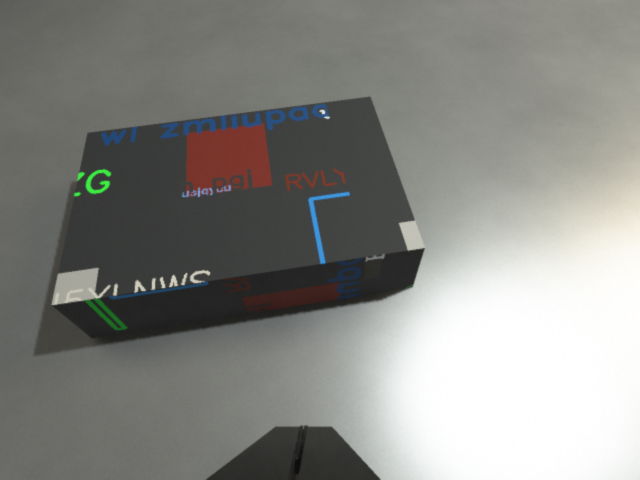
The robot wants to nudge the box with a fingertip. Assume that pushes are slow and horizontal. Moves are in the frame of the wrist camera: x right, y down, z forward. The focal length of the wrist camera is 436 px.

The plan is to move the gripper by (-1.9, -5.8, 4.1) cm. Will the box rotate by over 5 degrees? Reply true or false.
false

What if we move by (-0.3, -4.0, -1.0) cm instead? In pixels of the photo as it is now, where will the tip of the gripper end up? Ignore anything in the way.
(292, 319)

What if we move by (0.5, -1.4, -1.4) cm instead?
(318, 407)
